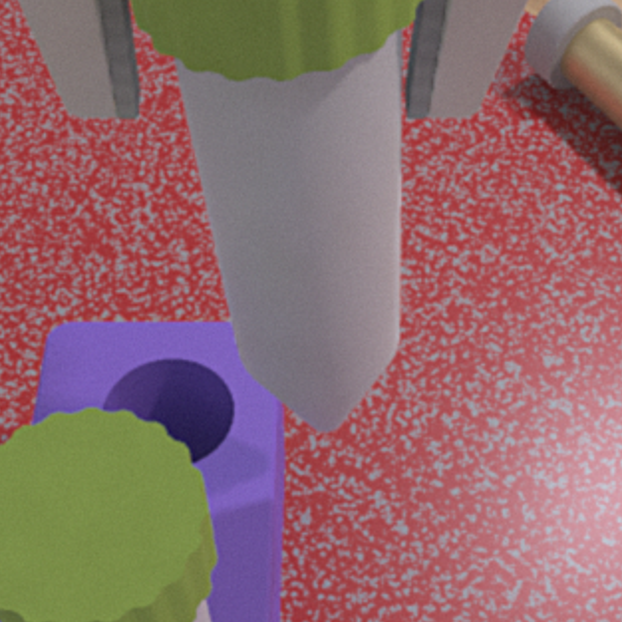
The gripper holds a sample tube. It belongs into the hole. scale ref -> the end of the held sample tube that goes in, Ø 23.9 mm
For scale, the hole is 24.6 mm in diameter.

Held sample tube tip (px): (326, 417)
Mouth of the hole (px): (168, 412)
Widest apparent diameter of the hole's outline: 133 px
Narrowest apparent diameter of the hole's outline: 109 px
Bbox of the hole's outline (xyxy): [101, 359, 234, 469]
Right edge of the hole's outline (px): (234, 405)
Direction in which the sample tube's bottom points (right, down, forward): [0.11, 0.46, 0.88]
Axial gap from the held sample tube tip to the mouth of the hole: 14.9 mm
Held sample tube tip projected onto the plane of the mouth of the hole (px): (325, 464)
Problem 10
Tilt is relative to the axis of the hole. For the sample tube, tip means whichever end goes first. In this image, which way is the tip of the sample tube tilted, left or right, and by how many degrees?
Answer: Right, 4 degrees
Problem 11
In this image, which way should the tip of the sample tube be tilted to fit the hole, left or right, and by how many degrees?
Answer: Left, 4 degrees
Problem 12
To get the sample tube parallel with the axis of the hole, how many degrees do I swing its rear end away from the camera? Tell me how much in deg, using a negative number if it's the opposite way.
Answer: -1
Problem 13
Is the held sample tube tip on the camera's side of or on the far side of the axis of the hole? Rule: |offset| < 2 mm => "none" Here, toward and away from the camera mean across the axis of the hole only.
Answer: Camera's side
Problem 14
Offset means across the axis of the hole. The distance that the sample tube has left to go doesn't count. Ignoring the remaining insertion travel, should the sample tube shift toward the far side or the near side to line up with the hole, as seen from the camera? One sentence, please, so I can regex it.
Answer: It should shift toward the far side.
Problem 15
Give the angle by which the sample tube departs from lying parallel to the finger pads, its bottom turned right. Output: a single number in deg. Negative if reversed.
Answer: 6
